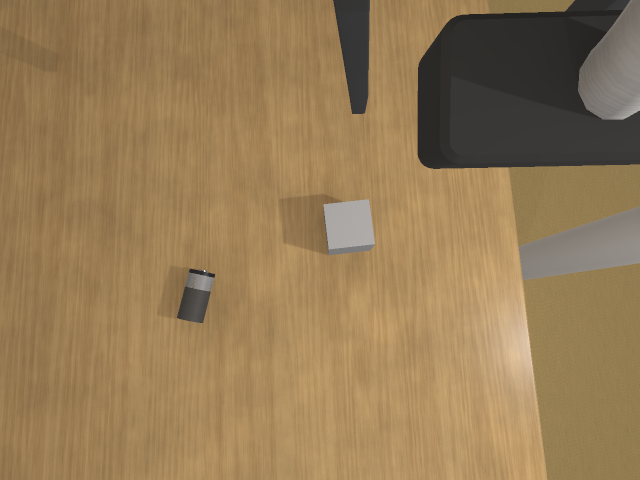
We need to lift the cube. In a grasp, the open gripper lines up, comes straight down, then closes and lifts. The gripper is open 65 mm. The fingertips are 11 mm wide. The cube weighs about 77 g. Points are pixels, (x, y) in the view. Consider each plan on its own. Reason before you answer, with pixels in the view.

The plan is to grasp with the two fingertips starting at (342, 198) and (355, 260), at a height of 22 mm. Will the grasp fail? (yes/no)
Way in: clear.
The fingers overlap it by 23 mm from their tips.
Width at the pads: 44 mm
Once gripped, the pads press on it about 5° from head-on.
Weight: about 77 g
Center of mass: (347, 228), 1 mm horizontally from the middle of where it's gripped
The pads can hold that.
Answer: no

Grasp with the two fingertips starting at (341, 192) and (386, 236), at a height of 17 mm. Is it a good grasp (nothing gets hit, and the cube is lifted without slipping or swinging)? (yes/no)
Way in: clear.
The fingers overlap it by 27 mm from their tips.
They meet a corner or a slope.
That's too steep for friction to hold.
Answer: no

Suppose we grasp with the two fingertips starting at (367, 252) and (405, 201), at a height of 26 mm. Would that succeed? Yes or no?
Way in: clear.
The fingers overlap it by 18 mm from their tips.
They meet a corner or a slope.
That's too steep for friction to hold.
Answer: No
